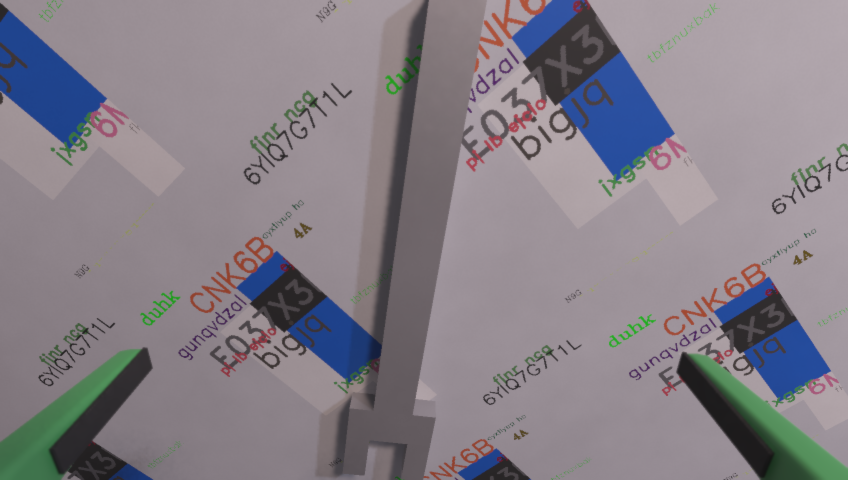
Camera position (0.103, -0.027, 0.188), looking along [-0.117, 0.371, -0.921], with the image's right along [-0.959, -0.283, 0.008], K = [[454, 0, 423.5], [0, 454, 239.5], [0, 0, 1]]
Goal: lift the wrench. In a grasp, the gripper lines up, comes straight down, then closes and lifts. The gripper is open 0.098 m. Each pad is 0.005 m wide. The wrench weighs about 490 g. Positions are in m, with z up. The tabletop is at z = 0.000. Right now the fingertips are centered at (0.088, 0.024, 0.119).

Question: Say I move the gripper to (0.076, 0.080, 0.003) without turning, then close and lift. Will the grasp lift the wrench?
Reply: Yes

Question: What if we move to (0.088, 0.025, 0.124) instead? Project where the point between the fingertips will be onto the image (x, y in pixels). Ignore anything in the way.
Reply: (415, 379)

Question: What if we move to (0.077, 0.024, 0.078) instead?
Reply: (456, 274)

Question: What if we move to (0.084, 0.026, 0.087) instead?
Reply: (432, 291)

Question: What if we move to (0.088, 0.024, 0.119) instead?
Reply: (417, 359)
